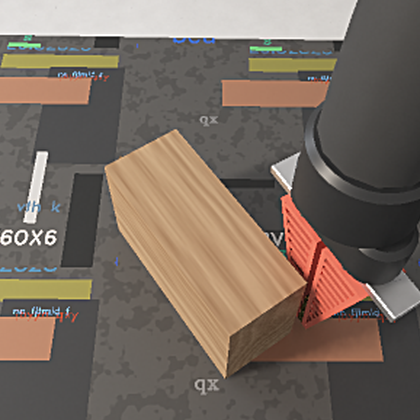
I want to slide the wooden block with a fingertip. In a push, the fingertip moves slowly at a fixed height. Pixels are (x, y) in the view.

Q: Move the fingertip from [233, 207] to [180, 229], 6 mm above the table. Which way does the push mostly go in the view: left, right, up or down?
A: left

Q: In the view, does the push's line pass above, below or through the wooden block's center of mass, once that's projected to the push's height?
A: Above it

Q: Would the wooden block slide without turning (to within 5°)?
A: No
